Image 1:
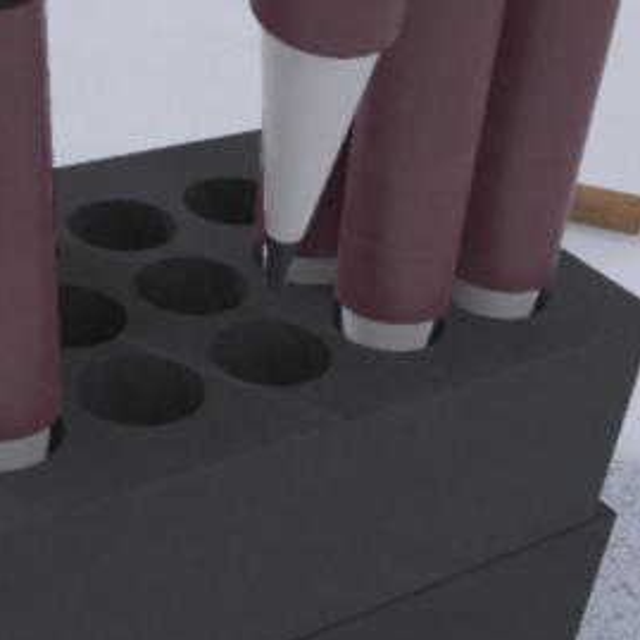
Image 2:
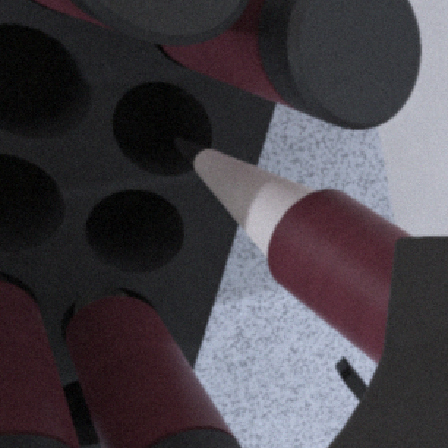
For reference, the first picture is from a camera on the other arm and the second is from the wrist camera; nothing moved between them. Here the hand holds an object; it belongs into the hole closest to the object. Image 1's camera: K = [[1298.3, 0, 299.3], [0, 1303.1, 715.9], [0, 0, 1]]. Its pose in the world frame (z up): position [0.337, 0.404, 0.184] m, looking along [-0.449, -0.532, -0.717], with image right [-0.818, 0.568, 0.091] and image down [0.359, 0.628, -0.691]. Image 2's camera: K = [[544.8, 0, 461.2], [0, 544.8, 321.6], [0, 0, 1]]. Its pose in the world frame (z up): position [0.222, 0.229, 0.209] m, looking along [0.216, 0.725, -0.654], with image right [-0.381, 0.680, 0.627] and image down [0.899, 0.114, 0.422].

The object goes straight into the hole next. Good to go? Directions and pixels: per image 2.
No. Tilt the object's rear end 10° left and 12° up in the image, pivoting on its leading end. Then guide it straight in.
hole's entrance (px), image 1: (270, 352)
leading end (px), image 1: (273, 287)
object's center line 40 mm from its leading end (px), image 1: (322, 26)
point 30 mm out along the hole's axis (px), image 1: (287, 150)
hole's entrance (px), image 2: (165, 130)
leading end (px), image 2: (178, 141)
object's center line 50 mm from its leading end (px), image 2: (349, 265)
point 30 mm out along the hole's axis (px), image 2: (213, 165)
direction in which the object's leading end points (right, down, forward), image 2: [-0.74, -0.52, 0.43]
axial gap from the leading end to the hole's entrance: 10.4 mm
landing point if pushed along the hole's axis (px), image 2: (163, 131)
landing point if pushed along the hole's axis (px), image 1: (268, 352)
